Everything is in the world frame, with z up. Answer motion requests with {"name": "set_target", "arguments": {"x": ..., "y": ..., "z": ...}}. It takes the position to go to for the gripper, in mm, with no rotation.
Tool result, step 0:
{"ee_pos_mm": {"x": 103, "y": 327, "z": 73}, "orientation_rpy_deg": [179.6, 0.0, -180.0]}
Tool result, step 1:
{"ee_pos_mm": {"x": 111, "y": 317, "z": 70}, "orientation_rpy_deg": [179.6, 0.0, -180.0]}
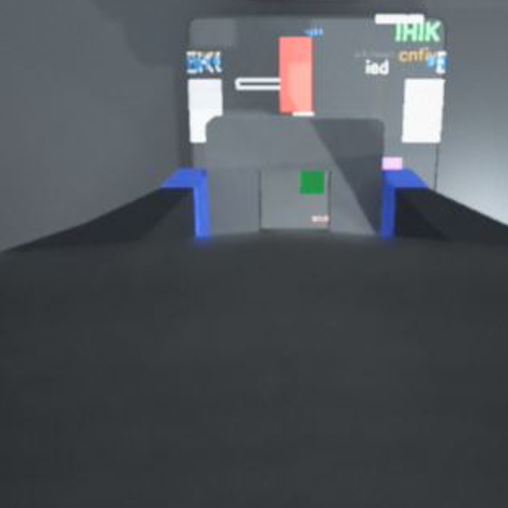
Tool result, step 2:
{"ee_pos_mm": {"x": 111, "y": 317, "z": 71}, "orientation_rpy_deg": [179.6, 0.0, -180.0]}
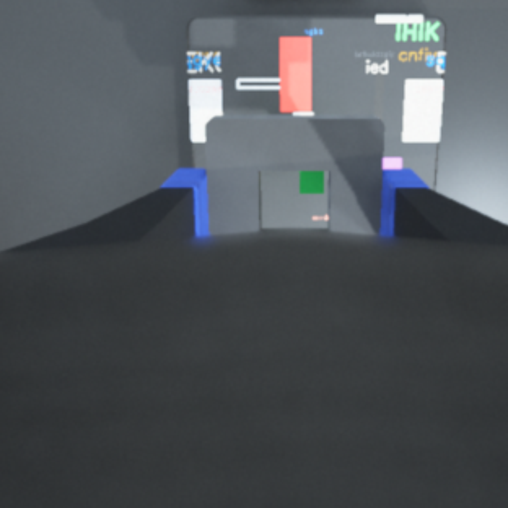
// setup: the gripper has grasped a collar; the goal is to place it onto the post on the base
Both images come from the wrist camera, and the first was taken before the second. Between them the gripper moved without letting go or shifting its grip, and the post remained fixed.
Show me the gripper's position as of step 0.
{"x": 103, "y": 327, "z": 73}

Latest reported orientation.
[179.6, 0.0, -180.0]
